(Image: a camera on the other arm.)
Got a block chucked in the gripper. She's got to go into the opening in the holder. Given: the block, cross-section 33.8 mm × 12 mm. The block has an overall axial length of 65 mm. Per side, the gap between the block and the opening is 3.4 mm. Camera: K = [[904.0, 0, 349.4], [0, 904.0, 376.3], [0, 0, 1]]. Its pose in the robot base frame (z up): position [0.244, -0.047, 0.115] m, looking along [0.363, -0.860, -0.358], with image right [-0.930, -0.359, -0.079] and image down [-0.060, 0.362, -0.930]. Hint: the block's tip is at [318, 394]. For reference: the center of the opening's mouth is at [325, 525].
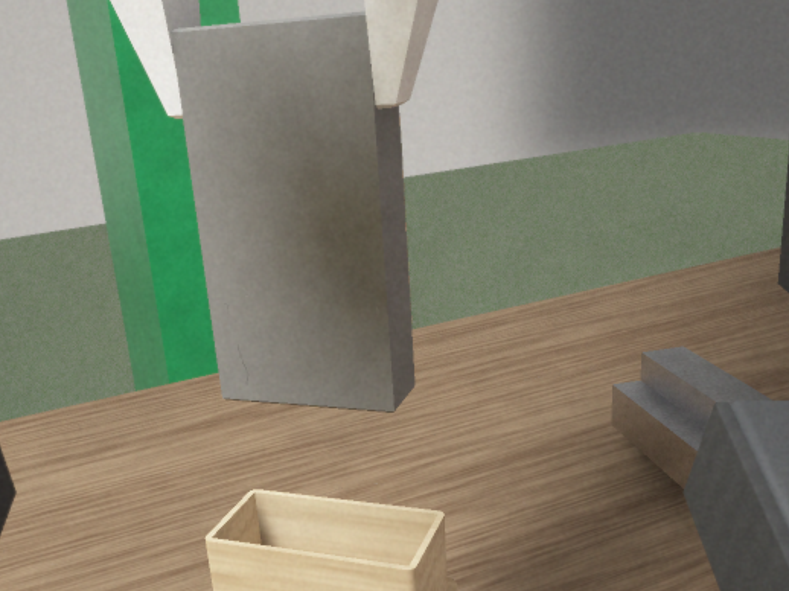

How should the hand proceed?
It's lined up and straight, so push it straight in.
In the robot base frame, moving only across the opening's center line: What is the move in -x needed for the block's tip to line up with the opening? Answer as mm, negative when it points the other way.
-1
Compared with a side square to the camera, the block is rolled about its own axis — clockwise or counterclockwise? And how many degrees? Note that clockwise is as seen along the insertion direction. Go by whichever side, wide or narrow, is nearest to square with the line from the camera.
clockwise, 25.1°
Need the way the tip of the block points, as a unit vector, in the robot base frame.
[0.00, 0.00, -1.00]
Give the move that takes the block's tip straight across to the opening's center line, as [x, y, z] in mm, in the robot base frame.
[1.4, 0.1, 0.0]
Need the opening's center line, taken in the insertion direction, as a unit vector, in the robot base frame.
[0.00, 0.00, -1.00]
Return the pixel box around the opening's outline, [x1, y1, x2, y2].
[211, 492, 438, 566]
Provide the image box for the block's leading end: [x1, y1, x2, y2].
[226, 378, 411, 412]
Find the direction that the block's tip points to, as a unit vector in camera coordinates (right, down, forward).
[0.08, 0.93, 0.36]
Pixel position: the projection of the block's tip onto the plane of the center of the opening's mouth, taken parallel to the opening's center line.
[331, 526]
